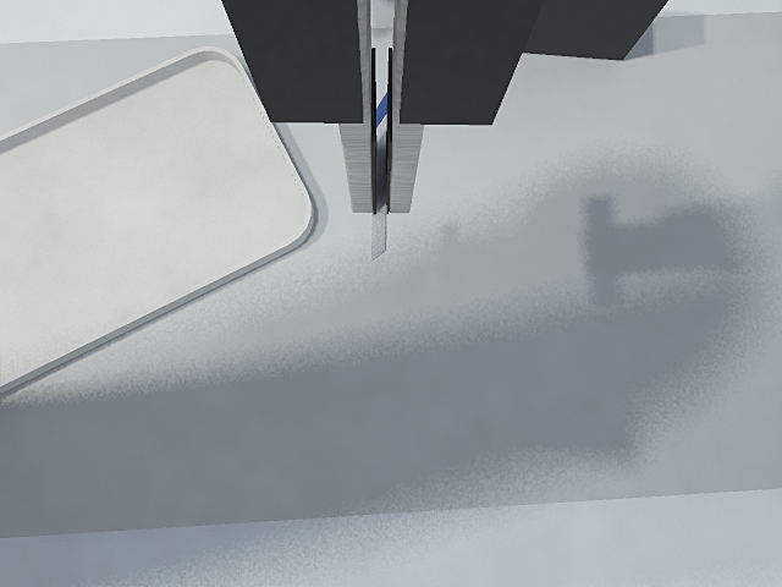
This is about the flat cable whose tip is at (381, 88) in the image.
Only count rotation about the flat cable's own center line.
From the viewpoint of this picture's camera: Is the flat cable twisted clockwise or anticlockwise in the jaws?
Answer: Clockwise
